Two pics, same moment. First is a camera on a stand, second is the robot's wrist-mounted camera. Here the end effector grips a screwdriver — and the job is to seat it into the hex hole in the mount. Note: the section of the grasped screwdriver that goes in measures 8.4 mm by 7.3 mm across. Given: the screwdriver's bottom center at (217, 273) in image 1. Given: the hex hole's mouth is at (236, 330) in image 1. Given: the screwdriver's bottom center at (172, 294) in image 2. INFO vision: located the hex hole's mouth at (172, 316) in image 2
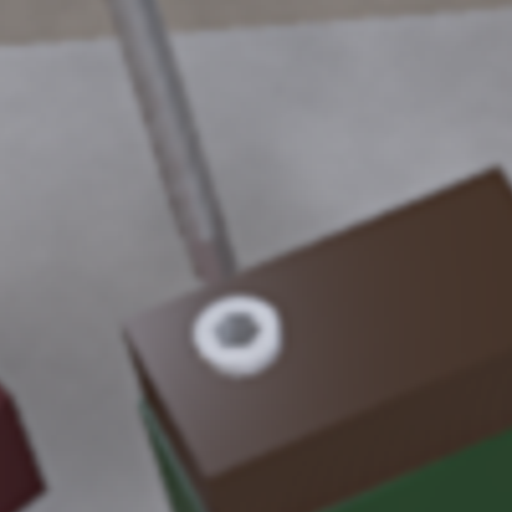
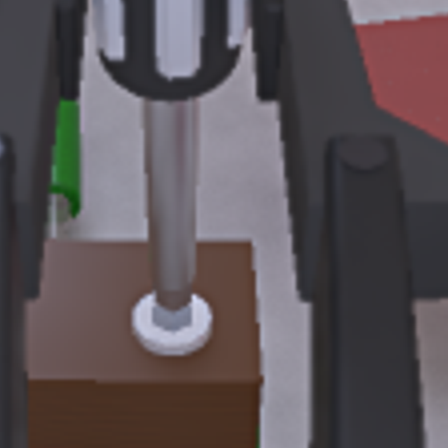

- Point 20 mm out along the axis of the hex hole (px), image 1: (219, 261)
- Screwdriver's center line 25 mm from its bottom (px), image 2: (171, 231)
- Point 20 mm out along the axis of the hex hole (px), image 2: (173, 244)
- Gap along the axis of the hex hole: 11.1 mm
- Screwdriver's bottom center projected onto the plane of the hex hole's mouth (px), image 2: (172, 333)
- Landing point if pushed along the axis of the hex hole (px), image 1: (226, 312)
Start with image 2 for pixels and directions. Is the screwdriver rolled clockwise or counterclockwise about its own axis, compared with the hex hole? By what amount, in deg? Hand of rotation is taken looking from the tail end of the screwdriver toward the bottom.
Can't tell exactly from this view: somewhere between 26° clockwise and 5° counterclockwise. A closer look or another angle would help.
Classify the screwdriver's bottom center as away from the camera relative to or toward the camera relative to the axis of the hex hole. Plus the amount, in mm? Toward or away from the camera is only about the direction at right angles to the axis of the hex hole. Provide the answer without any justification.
4.8 mm toward
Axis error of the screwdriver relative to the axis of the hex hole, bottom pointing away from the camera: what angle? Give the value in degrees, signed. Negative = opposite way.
18
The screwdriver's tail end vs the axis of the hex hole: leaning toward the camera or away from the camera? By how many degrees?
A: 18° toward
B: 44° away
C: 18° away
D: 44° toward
A
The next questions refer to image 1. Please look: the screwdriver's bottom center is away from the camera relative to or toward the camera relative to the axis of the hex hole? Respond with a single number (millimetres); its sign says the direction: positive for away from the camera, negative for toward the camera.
4.7
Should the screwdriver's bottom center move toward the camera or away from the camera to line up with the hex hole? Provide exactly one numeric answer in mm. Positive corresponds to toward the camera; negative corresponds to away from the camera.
4.7
